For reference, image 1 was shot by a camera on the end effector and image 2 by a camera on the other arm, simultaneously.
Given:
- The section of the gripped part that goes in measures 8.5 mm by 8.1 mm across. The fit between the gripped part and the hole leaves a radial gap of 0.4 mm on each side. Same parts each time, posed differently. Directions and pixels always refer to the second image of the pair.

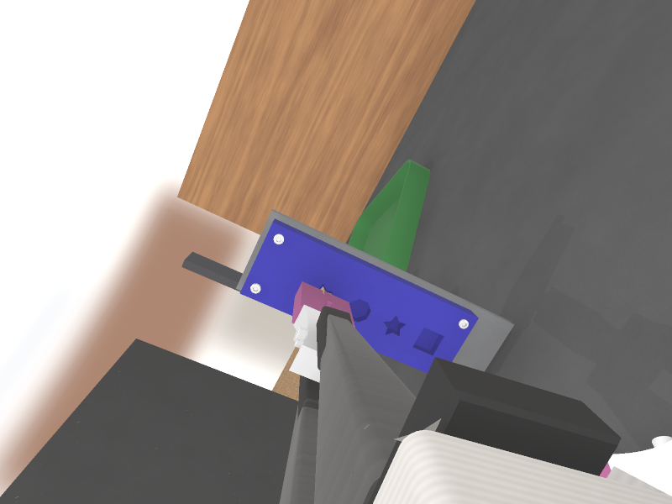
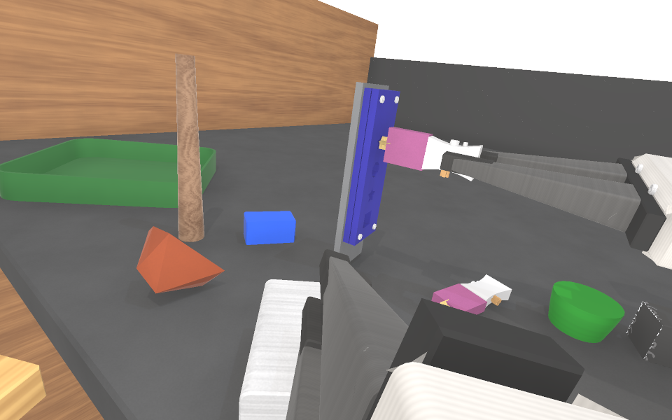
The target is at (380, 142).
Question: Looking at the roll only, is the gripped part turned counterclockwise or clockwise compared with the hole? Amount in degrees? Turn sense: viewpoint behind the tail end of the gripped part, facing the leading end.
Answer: 0°
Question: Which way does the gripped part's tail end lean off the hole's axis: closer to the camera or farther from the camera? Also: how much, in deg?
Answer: 0°
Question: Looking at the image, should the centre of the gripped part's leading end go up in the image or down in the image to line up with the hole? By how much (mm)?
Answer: 0.0 mm
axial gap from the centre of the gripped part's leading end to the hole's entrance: 0.8 mm

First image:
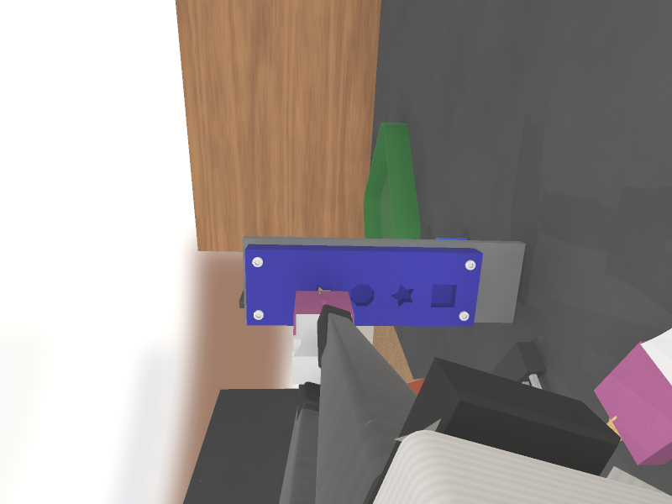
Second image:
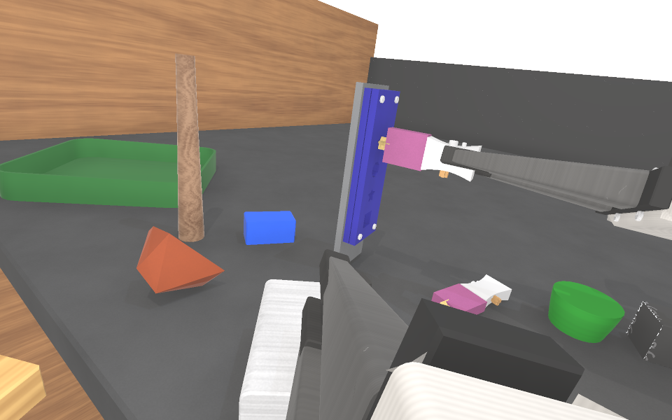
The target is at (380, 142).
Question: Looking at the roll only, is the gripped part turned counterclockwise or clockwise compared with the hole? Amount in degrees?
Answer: 0°
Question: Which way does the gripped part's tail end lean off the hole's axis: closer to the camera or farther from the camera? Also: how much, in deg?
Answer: 0°
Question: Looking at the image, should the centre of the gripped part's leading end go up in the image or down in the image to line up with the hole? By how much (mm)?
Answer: 0.3 mm up
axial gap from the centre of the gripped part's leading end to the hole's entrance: 0.2 mm

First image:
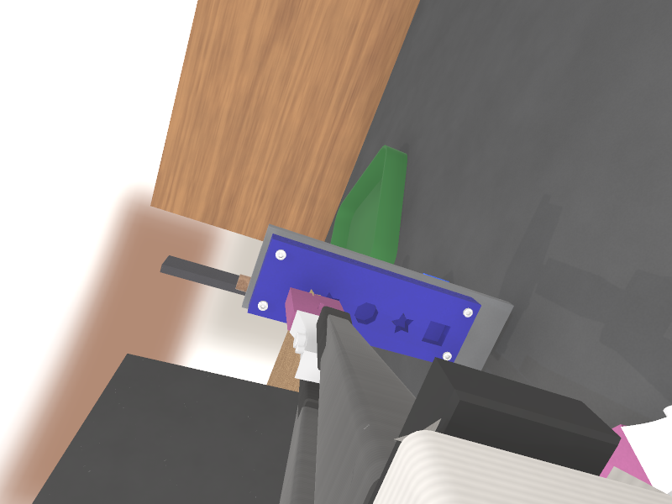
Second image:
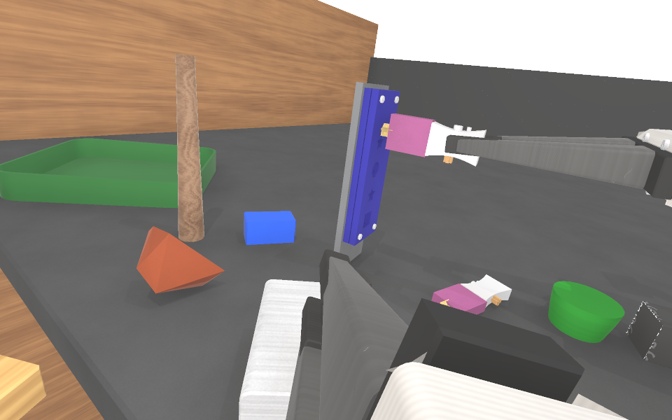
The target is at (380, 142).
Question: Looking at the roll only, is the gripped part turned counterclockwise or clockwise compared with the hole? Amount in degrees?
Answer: 1° counterclockwise
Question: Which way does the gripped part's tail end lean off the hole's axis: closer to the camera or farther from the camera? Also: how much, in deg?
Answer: 3° farther
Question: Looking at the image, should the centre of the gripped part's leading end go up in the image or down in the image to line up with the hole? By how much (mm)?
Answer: 8.5 mm down
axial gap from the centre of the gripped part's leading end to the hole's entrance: 0.3 mm

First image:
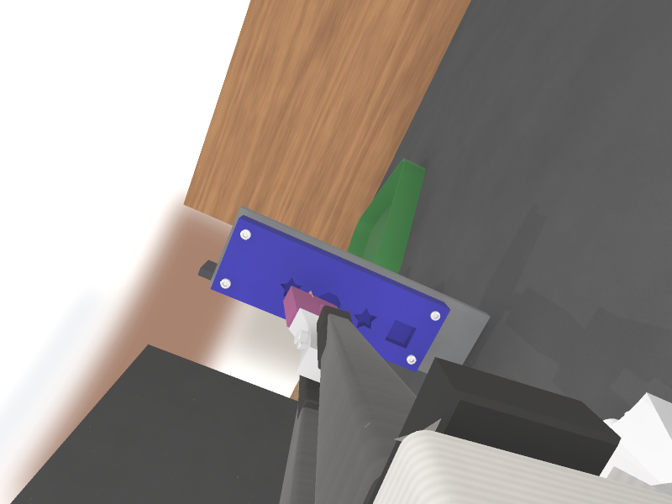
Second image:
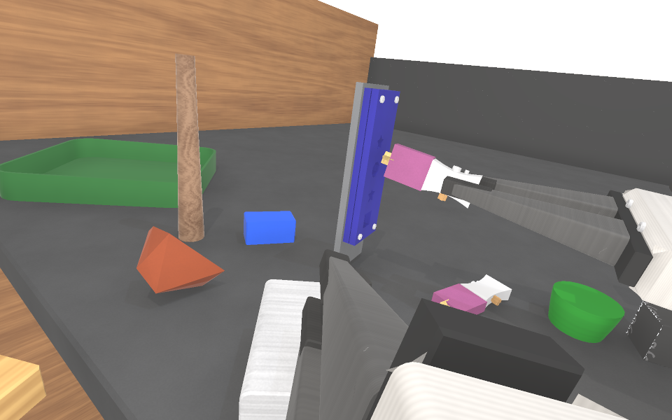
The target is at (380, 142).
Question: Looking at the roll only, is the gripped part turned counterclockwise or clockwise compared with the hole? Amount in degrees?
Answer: 4° clockwise
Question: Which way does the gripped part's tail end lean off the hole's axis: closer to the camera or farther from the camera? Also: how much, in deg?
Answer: 5° farther
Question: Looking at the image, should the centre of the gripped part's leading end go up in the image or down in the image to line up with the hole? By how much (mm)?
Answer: 9.1 mm up
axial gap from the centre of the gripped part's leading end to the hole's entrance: 4.3 mm

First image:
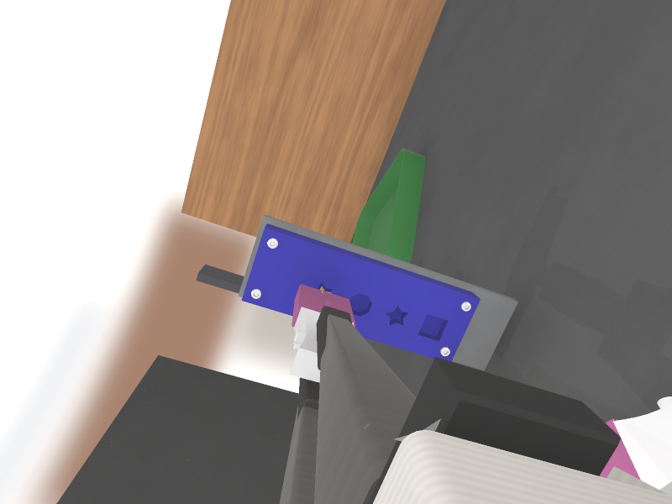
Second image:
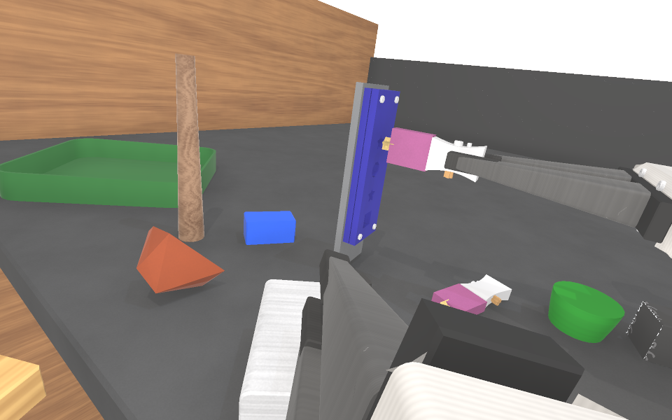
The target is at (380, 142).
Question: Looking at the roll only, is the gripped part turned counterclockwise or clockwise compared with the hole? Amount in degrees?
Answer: 0°
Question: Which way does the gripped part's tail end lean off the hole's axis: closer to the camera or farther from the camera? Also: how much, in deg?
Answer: 0°
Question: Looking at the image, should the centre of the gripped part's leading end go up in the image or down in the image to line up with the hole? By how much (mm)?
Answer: 0.0 mm
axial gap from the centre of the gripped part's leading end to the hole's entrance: 3.1 mm
